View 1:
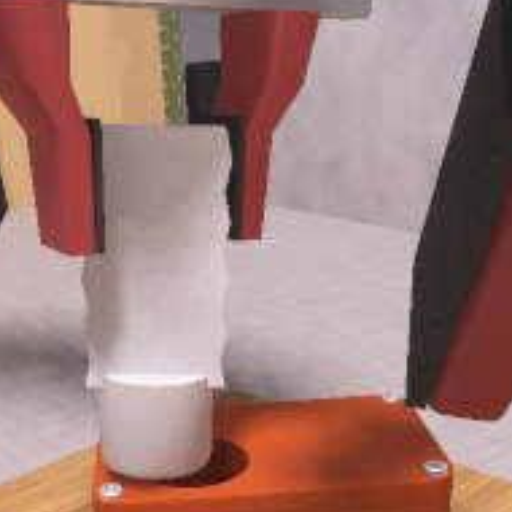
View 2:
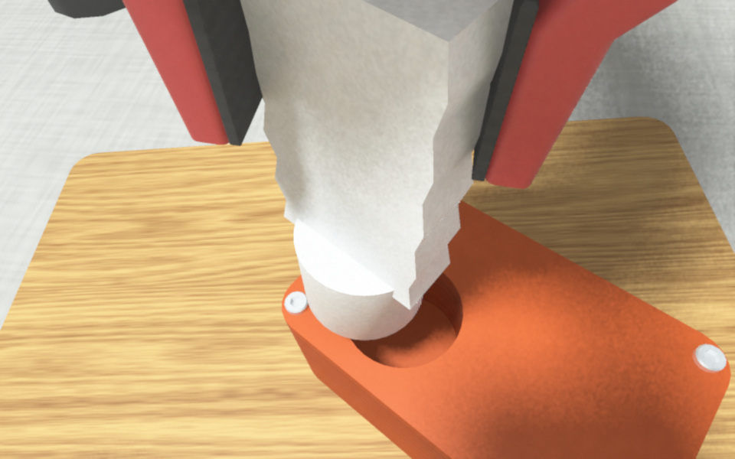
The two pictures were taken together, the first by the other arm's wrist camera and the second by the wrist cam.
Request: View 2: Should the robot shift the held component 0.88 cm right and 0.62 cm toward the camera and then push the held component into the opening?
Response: Not yet. Swing the held component's upper end 5° left, pivoting on its leading end. Then make that move, and push it straight in.
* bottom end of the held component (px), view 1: (156, 456)
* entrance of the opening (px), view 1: (195, 461)
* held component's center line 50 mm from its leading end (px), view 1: (155, 271)
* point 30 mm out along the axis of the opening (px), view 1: (188, 358)
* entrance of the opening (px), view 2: (402, 309)
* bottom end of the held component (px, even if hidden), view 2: (364, 286)
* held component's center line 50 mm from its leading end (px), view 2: (364, 152)
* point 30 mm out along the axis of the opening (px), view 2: (398, 246)
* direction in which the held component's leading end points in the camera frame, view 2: [0.00, 0.55, 0.83]
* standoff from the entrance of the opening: 0.34 cm
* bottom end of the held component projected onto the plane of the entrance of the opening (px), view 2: (365, 292)
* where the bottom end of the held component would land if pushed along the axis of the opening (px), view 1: (157, 467)
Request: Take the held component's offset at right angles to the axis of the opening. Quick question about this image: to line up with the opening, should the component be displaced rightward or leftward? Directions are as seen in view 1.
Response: It should be displaced rightward.
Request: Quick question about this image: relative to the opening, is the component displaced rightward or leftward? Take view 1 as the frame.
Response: It's displaced leftward.
